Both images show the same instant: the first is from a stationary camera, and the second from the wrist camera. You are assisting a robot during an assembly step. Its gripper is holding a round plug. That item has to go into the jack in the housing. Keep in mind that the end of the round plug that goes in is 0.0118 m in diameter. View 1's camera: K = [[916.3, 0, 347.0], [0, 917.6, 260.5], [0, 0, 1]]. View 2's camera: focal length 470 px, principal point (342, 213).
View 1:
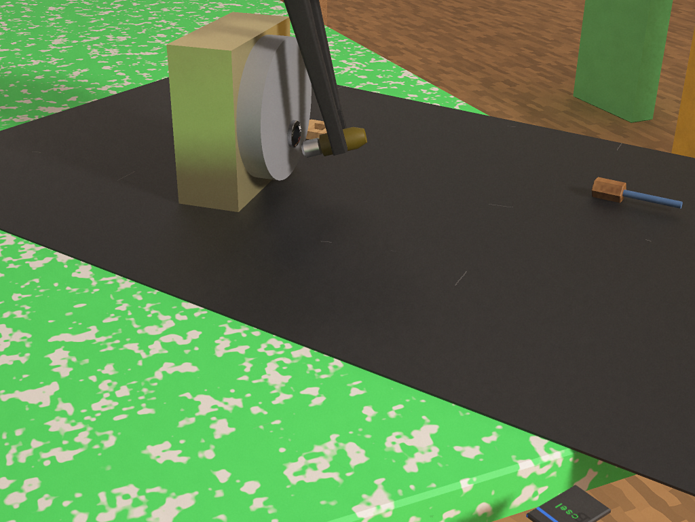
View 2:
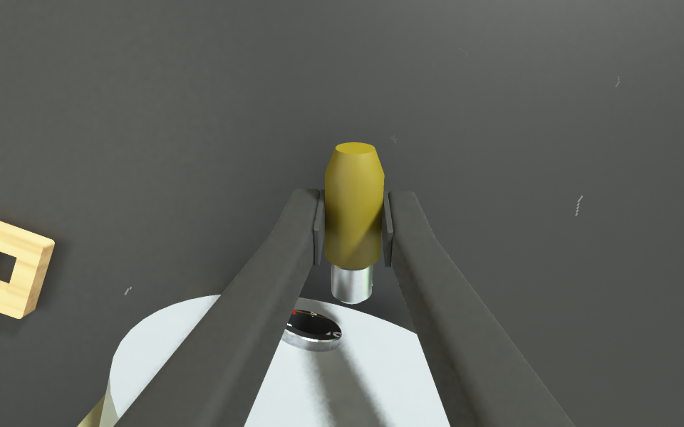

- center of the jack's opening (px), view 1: (296, 134)
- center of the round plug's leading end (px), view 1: (302, 149)
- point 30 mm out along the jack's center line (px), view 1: (336, 138)
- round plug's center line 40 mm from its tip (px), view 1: (358, 137)
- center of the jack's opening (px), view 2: (309, 324)
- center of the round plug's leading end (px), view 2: (351, 295)
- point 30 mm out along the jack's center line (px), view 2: (336, 222)
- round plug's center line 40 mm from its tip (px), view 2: (354, 166)
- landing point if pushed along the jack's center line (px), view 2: (343, 322)
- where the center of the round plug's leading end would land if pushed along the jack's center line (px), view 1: (291, 148)

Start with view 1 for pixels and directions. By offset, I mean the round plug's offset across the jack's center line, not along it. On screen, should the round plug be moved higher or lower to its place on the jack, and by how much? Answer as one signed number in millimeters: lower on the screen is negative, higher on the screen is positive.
+10.4 mm

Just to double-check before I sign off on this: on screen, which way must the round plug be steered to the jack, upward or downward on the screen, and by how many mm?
Upward, 10.4 mm

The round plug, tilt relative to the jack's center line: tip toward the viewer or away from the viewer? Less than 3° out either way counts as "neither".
toward

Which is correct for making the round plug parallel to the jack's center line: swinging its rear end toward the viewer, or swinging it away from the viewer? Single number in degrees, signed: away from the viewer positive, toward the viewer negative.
-8

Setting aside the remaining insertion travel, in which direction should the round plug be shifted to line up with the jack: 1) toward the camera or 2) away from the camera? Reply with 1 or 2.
2

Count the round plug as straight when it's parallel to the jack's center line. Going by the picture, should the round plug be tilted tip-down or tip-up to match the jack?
tip-up

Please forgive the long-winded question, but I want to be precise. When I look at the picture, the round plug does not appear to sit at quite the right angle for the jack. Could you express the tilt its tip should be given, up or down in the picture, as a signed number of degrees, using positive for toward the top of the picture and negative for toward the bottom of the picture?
+19°

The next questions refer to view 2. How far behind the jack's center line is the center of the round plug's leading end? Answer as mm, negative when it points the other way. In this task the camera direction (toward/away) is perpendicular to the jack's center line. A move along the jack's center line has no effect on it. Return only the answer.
8.2

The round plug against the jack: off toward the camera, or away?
away

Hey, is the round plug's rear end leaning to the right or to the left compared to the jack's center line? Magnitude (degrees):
left, 12°

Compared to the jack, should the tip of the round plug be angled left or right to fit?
Left.
